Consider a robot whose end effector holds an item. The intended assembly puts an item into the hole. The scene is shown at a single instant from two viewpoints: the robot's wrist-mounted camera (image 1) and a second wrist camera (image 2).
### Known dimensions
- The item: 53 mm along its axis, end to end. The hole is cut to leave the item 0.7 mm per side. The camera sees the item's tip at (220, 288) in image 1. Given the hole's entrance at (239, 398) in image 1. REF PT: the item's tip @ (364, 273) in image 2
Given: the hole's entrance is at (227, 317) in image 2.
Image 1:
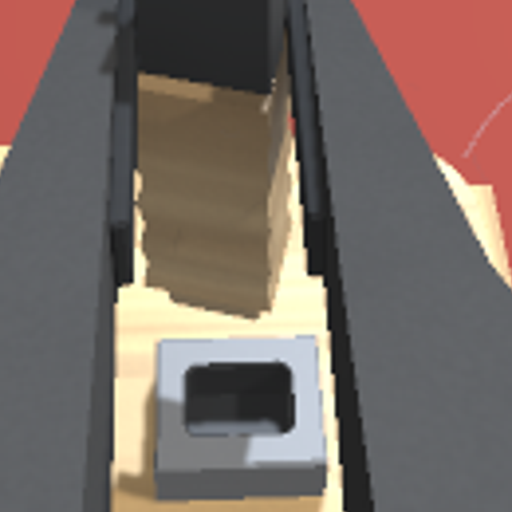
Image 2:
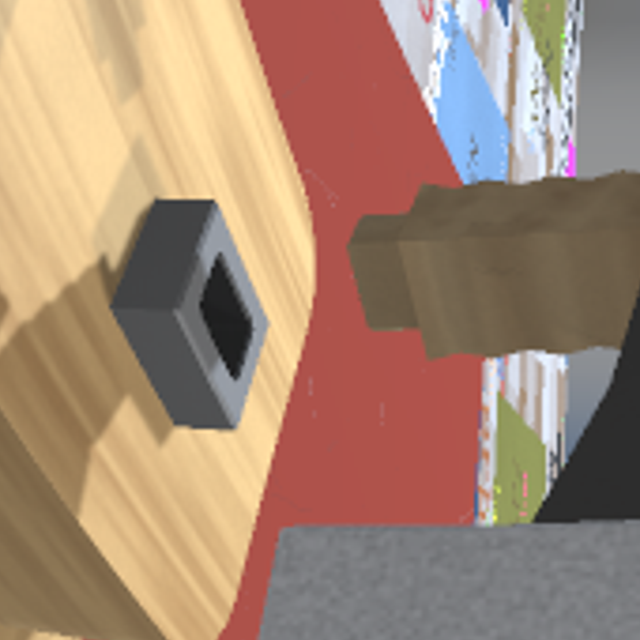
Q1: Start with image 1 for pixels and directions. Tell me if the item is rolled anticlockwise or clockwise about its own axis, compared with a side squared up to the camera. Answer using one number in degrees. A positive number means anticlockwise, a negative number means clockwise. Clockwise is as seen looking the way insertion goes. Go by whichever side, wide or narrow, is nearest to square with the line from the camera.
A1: -16
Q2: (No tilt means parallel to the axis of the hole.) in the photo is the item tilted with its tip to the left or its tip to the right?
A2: right
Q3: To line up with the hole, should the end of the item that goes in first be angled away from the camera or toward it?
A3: away
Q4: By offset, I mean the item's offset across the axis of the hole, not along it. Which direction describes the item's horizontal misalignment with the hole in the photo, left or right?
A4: Left
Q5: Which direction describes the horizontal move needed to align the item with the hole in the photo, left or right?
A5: Right
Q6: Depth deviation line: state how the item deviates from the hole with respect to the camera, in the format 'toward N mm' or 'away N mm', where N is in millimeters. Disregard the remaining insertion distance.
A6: away 4 mm
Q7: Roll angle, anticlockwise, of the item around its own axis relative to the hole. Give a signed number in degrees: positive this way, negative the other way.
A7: -16
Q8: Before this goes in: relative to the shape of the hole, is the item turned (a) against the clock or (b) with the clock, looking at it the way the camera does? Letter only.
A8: b
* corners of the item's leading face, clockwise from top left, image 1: (184, 256), (269, 273), (258, 321), (170, 302)
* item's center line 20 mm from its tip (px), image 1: (216, 161)
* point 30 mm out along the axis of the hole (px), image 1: (246, 228)
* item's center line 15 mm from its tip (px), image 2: (520, 266)
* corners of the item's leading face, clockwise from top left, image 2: (360, 216), (381, 298), (368, 330), (346, 246)
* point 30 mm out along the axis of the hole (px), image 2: (536, 324)
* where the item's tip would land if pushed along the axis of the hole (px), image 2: (232, 270)
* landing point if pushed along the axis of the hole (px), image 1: (218, 359)
